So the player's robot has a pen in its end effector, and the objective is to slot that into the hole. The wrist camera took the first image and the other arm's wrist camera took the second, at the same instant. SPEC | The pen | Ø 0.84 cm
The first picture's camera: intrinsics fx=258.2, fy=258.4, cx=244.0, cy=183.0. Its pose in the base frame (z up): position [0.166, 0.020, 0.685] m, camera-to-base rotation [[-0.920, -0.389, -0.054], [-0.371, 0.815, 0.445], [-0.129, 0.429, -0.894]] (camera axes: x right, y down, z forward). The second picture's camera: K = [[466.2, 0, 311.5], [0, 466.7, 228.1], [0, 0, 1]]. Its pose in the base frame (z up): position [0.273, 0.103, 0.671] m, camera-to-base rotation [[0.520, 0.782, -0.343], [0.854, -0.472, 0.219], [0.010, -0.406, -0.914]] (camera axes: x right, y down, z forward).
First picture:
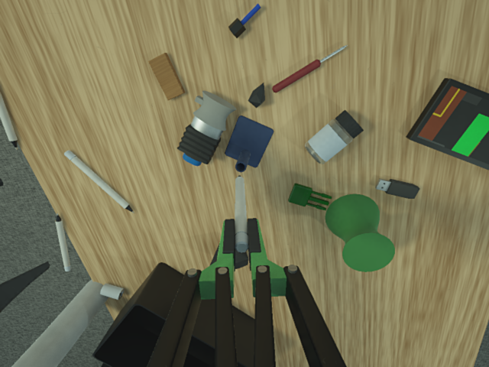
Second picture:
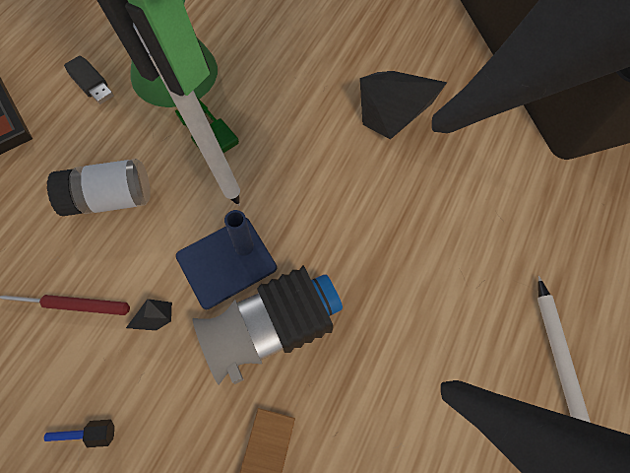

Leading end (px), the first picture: (239, 175)
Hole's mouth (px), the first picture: (240, 167)
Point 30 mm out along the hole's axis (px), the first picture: (236, 179)
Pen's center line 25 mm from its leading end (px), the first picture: (239, 185)
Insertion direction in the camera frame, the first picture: [0.13, -0.43, 0.89]
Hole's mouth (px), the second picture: (235, 219)
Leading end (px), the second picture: (239, 205)
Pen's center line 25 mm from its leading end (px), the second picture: (225, 178)
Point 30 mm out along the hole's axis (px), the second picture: (226, 193)
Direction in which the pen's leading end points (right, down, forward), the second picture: [0.13, 0.48, 0.87]
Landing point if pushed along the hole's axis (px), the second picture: (241, 212)
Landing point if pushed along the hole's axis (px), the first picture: (240, 171)
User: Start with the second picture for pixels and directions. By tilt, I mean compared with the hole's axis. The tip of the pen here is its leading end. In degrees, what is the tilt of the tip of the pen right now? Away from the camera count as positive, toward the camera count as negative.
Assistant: -7°
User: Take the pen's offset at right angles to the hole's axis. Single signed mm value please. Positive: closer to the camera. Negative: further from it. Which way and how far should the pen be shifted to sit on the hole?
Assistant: 3
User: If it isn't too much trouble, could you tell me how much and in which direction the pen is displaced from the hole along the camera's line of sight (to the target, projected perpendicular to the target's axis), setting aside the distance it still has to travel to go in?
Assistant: 3 mm away from the camera
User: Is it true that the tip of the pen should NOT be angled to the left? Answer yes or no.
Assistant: no
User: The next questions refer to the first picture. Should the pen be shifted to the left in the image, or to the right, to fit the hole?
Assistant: It should be shifted to the left.
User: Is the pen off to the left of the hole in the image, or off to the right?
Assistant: It's off to the right.
